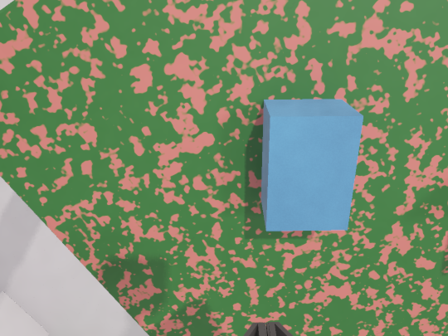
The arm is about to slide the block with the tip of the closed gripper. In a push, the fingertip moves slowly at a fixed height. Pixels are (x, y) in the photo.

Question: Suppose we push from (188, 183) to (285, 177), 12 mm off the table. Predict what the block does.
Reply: It slides, and turns counterclockwise by about 25° (seen from above).
